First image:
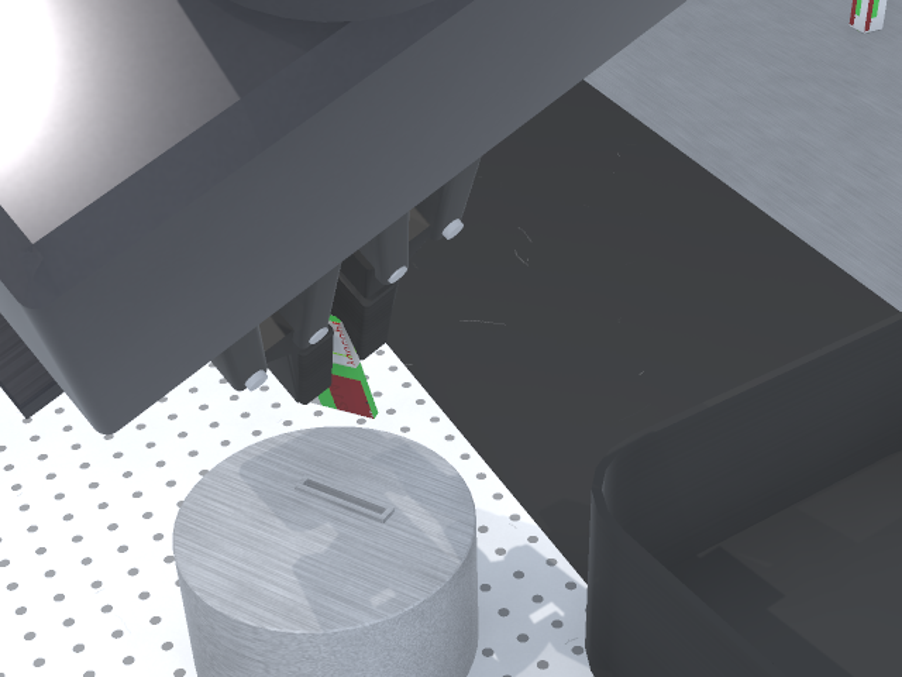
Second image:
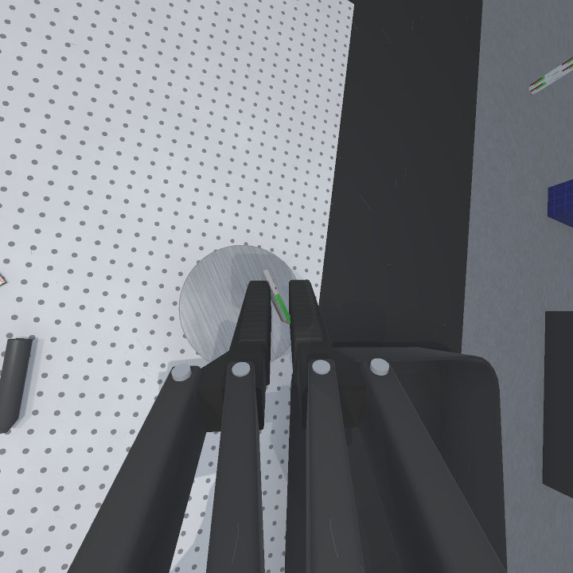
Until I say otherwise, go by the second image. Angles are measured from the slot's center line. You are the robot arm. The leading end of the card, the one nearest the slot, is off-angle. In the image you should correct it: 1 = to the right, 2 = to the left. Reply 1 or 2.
2

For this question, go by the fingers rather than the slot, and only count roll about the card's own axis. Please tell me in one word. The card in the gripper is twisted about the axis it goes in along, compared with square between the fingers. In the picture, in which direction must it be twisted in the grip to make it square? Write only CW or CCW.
CW

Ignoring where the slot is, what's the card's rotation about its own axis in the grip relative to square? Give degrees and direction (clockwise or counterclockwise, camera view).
25° counterclockwise
